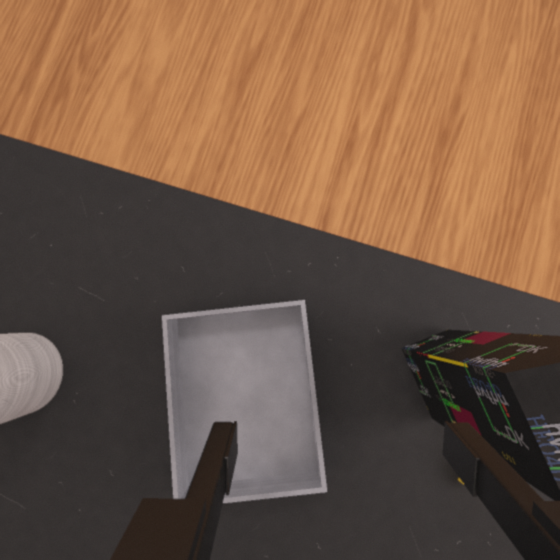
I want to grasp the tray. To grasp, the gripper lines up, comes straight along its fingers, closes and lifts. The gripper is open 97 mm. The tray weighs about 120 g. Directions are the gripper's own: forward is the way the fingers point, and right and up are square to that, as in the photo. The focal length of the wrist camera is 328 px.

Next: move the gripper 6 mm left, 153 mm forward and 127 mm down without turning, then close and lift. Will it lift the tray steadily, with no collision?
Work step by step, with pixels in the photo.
Open fingertips: (255, 460) and (354, 461)
Their height above the table: -11 mm
Way in: a finger hits the tray at (239, 501).
Answer: No.

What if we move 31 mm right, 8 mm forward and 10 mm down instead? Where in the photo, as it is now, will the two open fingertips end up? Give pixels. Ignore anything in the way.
(301, 445) and (495, 446)

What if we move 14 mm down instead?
(238, 463) and (441, 464)

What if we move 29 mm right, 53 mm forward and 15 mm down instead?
(295, 408) and (447, 409)
